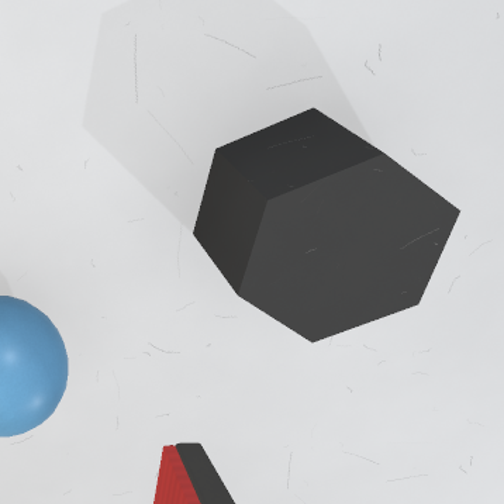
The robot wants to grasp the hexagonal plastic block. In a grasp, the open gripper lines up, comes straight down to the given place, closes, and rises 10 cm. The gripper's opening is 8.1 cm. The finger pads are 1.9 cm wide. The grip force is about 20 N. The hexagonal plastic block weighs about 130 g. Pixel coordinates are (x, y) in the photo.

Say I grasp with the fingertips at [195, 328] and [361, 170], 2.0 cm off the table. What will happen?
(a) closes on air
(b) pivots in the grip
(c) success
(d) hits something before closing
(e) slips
d
